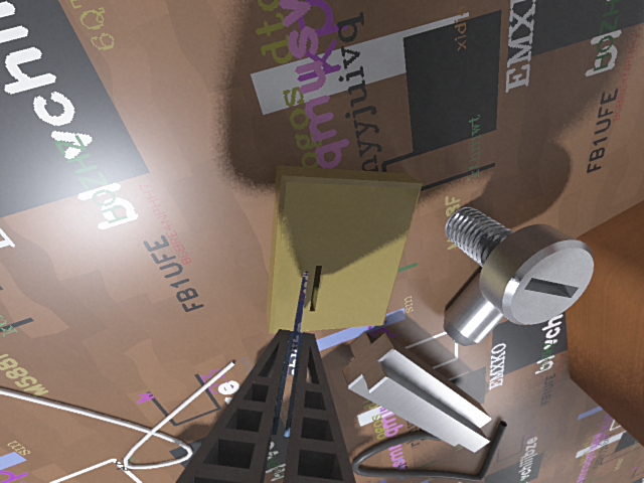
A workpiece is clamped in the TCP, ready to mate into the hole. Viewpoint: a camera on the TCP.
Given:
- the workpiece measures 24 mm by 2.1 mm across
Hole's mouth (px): [315, 289]
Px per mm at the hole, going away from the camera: 1.8
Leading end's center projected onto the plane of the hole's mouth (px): [301, 289]
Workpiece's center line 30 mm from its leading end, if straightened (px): [319, 347]
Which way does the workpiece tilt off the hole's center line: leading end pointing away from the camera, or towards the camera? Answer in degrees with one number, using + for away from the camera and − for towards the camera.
7
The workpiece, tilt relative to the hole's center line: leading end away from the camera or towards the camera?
Away
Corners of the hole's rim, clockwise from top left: [315, 265], [322, 265], [315, 311], [309, 311]
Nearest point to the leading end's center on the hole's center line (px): [317, 295]
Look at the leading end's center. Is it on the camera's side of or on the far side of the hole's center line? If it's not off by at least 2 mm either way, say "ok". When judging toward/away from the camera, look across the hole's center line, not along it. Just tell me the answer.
Camera's side
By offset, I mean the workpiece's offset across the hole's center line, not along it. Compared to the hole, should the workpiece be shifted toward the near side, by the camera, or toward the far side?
Toward the far side, 2.7 mm.
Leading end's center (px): [302, 295]
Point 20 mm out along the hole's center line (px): [327, 319]
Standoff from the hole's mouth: 4.0 mm
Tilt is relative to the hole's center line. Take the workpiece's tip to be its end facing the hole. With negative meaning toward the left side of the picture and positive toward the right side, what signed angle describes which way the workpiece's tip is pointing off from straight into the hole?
+15°
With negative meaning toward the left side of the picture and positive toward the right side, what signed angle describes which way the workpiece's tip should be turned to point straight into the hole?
-15°
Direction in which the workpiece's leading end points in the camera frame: [0.04, -0.43, 0.90]
